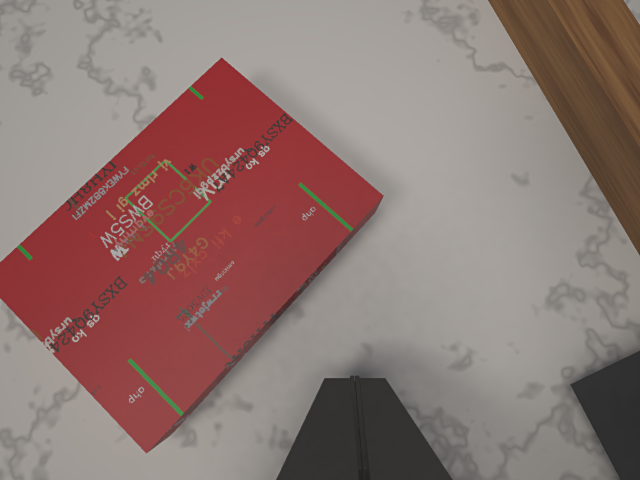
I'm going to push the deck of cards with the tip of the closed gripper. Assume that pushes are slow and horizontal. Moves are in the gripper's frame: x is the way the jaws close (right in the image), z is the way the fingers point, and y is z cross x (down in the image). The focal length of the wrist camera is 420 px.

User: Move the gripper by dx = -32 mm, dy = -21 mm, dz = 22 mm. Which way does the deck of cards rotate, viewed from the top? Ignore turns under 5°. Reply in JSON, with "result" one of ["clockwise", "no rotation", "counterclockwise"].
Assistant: {"result": "no rotation"}

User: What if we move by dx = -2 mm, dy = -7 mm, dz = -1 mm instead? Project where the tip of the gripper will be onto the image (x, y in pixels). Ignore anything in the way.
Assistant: [349, 375]

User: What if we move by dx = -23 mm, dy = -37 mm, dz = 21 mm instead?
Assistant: [270, 238]

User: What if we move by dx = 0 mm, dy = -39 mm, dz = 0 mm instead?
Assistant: [362, 281]

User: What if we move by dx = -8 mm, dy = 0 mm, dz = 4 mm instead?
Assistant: [325, 377]

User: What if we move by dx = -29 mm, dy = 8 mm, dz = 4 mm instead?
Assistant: [251, 395]
